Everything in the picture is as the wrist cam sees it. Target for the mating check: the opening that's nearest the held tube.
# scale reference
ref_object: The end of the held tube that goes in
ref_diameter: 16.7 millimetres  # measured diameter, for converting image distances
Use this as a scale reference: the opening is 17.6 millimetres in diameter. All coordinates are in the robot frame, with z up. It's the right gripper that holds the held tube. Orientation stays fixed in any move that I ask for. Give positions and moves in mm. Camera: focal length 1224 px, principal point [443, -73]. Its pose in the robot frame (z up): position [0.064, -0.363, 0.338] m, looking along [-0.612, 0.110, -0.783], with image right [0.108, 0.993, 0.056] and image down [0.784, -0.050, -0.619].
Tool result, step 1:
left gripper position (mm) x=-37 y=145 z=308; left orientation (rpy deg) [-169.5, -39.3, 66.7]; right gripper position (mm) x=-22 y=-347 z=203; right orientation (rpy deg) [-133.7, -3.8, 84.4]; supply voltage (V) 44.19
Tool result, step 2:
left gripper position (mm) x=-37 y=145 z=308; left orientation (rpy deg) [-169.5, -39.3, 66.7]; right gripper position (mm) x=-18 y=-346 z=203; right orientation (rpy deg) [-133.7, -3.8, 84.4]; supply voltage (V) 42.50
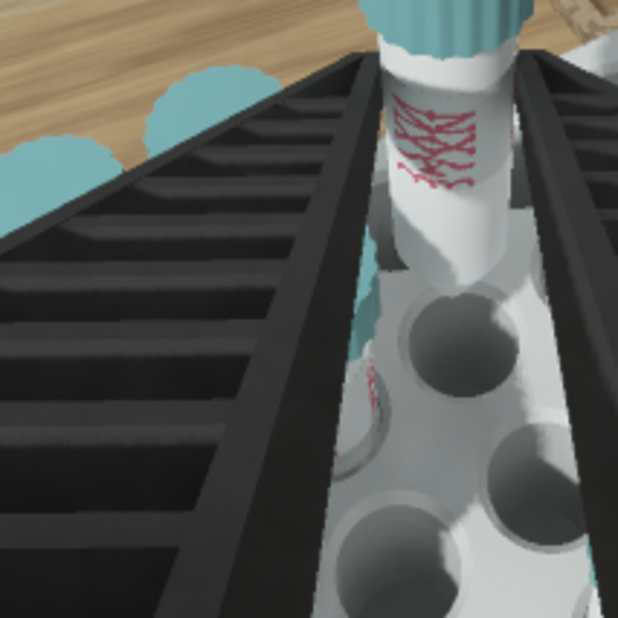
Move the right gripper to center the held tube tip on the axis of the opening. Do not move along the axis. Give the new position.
x=-13 y=-345 z=204
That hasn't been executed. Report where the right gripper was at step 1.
x=-22 y=-347 z=203
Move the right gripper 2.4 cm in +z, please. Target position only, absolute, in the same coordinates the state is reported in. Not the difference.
x=-18 y=-346 z=227
